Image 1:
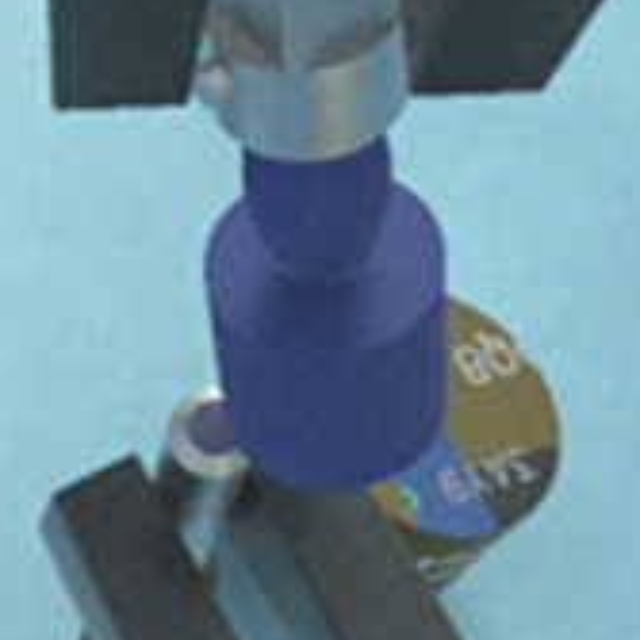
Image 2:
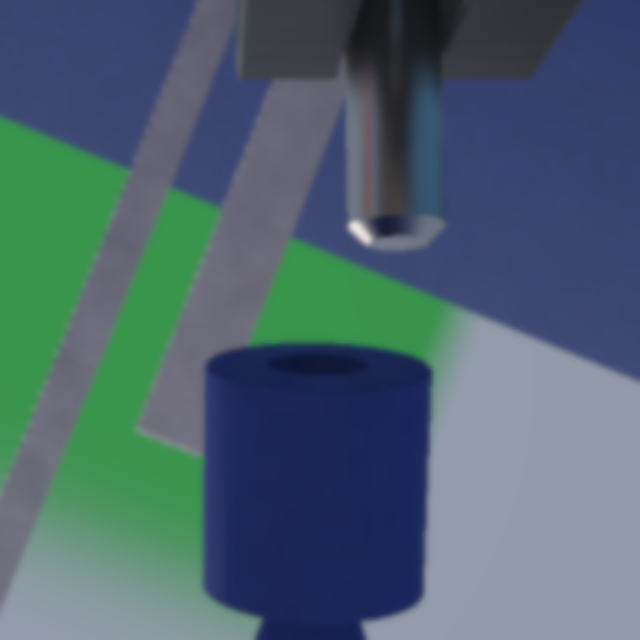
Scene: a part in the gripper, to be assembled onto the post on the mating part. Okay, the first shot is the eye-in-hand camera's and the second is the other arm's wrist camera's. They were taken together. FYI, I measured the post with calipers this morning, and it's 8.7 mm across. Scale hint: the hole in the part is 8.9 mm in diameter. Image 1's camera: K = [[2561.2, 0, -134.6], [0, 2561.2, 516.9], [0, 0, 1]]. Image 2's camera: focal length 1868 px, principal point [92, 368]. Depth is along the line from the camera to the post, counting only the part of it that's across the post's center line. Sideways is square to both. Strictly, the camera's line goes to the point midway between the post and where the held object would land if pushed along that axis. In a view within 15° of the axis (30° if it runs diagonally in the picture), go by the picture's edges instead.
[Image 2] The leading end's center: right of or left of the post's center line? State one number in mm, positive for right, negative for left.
-7
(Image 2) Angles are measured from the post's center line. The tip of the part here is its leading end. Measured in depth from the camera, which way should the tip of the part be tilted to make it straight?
Away from the camera
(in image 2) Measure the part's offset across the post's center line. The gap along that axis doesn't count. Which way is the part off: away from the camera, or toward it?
toward
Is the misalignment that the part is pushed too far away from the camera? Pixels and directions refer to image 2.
No
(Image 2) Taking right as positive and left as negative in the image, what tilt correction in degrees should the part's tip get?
-3°
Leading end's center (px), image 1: [334, 399]
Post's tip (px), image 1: [215, 427]
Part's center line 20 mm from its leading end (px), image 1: [323, 261]
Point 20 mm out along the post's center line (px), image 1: [239, 367]
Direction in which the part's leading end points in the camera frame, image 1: [0.20, 0.53, 0.83]
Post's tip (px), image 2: [397, 243]
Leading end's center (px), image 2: [318, 364]
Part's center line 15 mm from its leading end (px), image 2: [313, 529]
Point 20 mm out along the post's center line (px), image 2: [403, 463]
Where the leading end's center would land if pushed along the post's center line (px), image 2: [315, 231]
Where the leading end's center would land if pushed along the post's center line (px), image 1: [315, 433]
